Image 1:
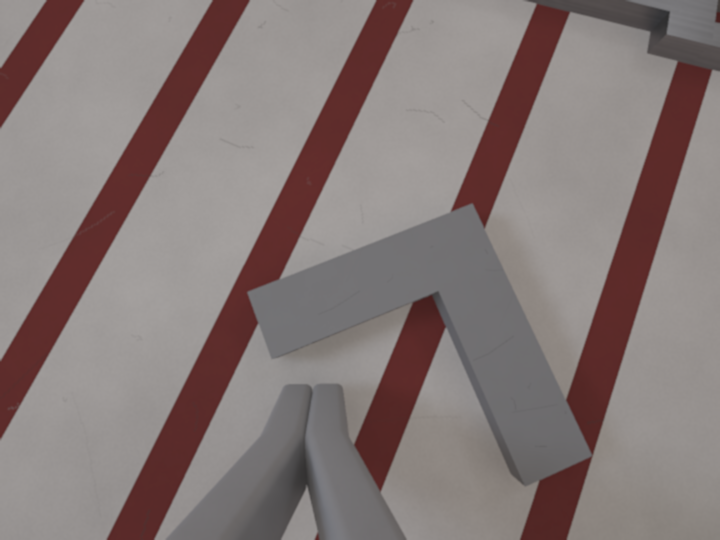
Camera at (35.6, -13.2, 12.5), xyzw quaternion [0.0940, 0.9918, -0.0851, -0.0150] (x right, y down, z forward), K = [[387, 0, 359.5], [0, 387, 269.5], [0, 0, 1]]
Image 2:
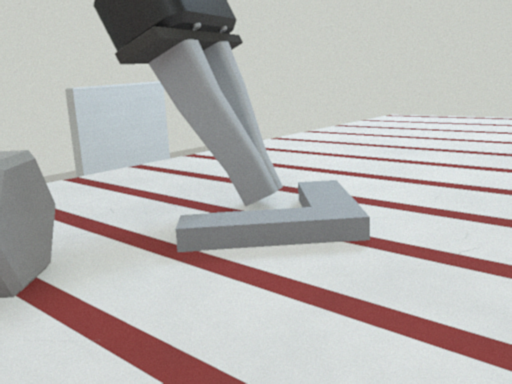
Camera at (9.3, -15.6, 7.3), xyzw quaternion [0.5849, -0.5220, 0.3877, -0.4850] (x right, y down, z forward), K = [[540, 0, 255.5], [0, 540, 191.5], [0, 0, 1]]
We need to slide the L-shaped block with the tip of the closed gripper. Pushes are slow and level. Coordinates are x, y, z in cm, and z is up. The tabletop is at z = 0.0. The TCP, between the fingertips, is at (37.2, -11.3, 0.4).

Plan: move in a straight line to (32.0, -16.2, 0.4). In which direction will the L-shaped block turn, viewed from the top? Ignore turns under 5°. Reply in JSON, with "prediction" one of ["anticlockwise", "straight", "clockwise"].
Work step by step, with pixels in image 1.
The push goes from (313, 411) to (446, 224).
In image 1, it goes mostly up.
The center of mass is at (431, 319).
The push's line passes left of the center of mass.
Pushing up, left of the center of mass, turns it clockwise.
Answer: {"prediction": "clockwise"}

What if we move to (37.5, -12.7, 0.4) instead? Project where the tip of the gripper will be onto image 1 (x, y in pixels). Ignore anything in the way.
(295, 366)
